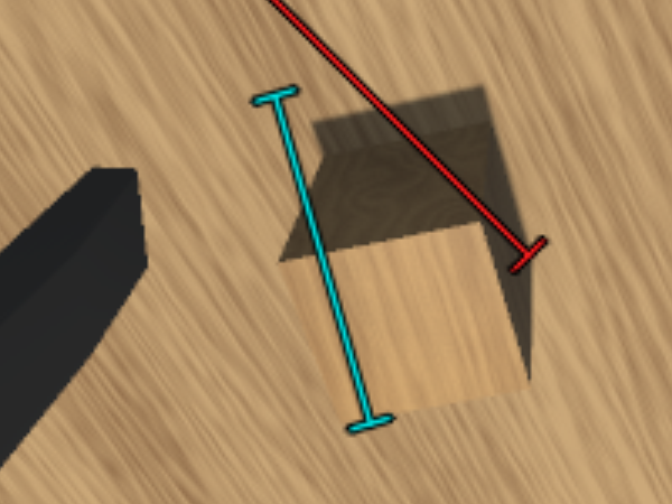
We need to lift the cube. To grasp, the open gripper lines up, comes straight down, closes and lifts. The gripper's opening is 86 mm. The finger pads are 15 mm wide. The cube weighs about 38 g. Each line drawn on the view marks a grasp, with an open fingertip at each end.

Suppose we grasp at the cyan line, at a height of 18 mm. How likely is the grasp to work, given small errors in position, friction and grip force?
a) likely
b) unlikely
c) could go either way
a
